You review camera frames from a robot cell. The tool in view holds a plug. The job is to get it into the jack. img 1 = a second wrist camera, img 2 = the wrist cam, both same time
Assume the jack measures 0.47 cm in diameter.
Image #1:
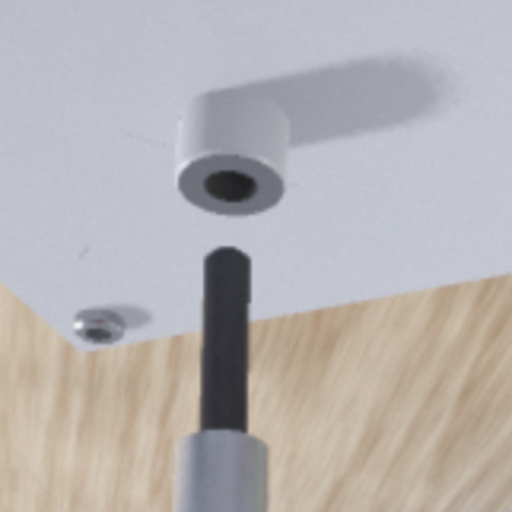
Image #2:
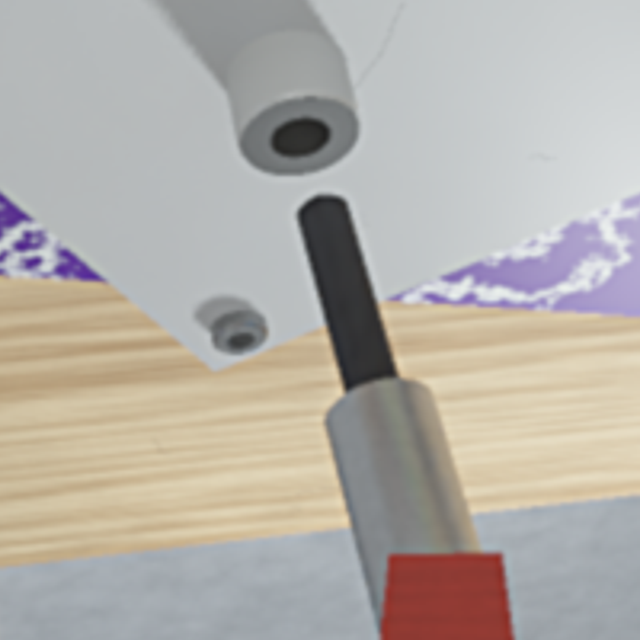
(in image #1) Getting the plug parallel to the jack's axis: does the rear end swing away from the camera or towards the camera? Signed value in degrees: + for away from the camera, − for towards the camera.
-2
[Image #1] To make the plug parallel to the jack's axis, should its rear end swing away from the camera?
No
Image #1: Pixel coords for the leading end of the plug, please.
(227, 254)
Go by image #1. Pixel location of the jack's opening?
(231, 186)
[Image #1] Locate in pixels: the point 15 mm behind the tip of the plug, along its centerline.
(223, 415)
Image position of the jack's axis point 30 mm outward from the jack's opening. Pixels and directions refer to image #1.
(214, 503)
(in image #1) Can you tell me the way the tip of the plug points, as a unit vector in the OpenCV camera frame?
[-0.01, -0.95, 0.31]
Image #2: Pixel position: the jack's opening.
(300, 137)
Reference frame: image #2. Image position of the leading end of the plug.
(320, 205)
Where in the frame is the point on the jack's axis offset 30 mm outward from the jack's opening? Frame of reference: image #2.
(380, 486)
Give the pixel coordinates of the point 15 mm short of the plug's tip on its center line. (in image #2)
(368, 373)
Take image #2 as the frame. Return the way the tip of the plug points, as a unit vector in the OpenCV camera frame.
[-0.27, -0.79, 0.56]
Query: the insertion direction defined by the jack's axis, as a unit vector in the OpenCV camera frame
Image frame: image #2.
[-0.23, -0.81, 0.55]
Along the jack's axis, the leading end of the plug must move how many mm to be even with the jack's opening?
6.6 mm
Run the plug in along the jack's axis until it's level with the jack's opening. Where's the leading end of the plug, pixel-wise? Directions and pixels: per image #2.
(304, 136)
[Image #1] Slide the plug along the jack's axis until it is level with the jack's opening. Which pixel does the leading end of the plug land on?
(231, 188)
